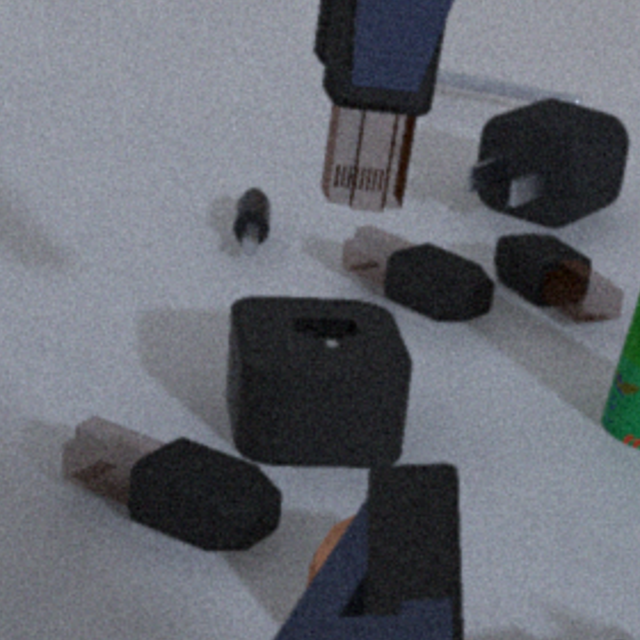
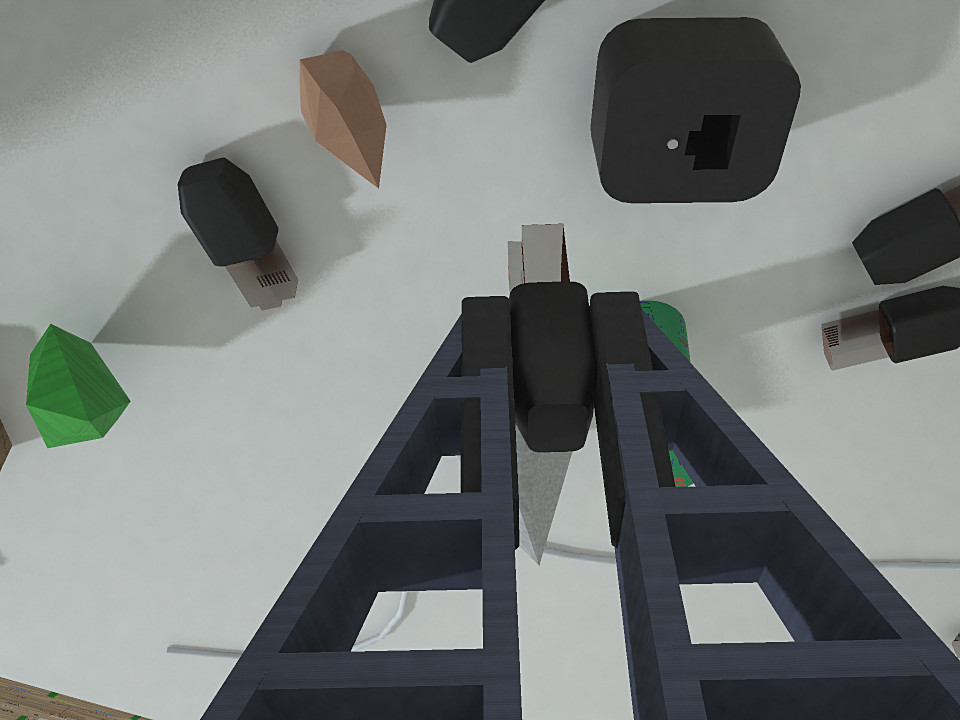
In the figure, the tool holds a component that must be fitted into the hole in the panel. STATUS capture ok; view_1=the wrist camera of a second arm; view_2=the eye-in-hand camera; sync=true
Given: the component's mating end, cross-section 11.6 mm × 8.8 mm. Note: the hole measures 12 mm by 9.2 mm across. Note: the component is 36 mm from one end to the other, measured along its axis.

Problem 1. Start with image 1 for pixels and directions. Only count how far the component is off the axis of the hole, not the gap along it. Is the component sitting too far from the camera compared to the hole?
No
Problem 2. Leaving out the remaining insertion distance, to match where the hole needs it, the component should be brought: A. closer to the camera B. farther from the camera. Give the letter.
B
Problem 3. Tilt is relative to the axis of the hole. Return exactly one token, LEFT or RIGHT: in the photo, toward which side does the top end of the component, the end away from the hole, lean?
RIGHT
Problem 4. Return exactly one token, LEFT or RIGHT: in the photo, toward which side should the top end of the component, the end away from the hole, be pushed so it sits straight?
LEFT
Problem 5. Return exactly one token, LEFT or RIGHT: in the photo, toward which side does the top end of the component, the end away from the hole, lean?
RIGHT
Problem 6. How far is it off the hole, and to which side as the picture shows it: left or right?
3.9 mm to the right
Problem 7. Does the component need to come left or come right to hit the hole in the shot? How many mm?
Left, 3.9 mm
